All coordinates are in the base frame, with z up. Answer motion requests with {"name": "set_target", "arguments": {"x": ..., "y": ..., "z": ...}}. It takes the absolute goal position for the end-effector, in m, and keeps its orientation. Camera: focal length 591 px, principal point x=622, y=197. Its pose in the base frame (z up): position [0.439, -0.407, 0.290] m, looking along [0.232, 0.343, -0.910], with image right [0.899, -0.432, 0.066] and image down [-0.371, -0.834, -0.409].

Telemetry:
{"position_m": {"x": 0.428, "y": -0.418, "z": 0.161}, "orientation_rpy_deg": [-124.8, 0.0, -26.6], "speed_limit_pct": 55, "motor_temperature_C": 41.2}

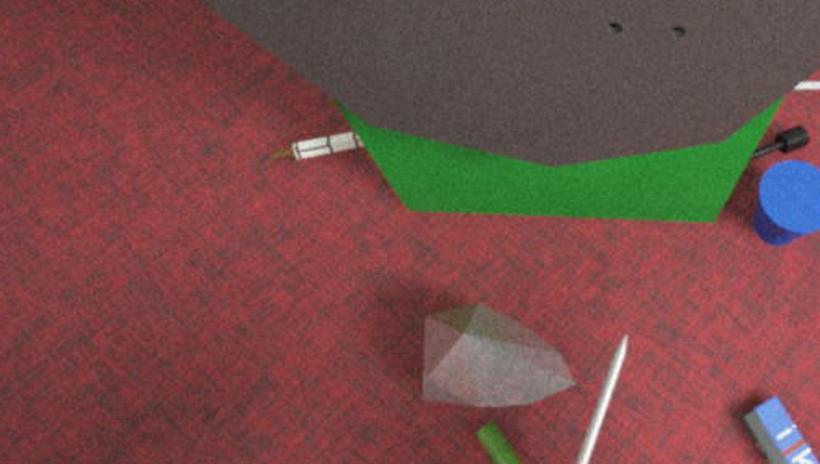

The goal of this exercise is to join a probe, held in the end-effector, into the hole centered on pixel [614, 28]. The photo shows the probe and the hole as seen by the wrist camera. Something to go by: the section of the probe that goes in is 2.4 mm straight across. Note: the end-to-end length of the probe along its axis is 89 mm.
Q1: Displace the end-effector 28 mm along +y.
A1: {"name": "set_target", "arguments": {"x": 0.428, "y": -0.390, "z": 0.161}}
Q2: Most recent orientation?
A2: [-124.8, 0.0, -26.6]
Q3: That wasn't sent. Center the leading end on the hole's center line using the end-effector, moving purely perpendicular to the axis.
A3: {"name": "set_target", "arguments": {"x": 0.424, "y": -0.416, "z": 0.168}}
